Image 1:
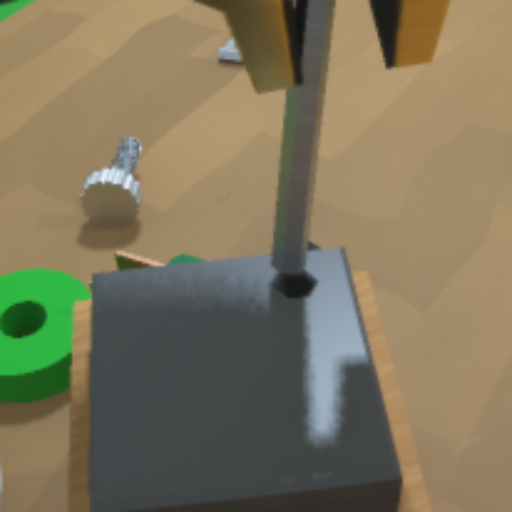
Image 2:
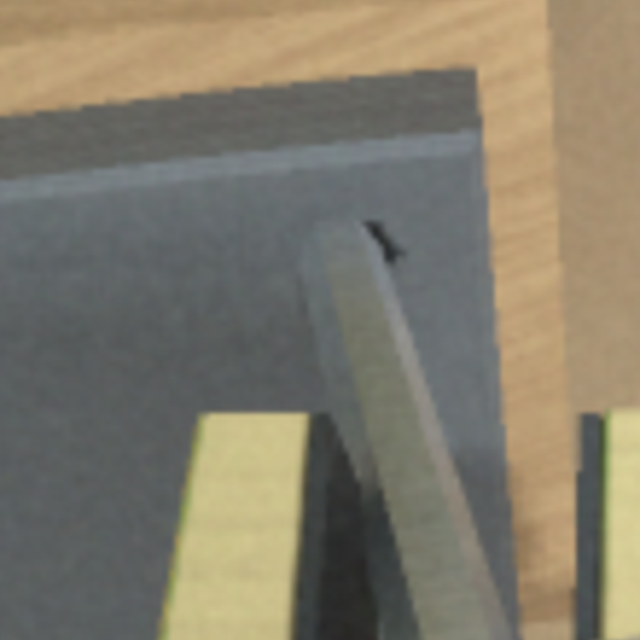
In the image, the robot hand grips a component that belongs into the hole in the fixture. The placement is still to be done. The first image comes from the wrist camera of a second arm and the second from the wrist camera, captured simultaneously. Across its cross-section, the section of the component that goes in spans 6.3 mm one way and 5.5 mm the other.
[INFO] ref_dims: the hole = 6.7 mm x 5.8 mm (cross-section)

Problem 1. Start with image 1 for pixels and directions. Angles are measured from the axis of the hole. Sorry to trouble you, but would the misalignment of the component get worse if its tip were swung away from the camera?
No
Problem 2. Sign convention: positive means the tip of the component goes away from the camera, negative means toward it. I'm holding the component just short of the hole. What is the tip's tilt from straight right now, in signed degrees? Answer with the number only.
-10
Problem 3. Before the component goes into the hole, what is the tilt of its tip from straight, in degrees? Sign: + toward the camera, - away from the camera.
+10°
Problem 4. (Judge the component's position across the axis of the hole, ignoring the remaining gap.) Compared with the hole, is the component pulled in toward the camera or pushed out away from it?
Pushed out
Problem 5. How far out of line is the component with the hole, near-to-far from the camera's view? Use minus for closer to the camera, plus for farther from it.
+2.2 mm
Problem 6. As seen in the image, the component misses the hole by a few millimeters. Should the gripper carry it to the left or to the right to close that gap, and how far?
To the right, 1.3 mm
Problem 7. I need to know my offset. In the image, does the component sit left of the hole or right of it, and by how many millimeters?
Left of it, 1.3 mm
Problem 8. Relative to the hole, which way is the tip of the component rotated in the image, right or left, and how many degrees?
Left, 6 degrees
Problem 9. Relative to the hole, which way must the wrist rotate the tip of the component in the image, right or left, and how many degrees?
Right, 6 degrees
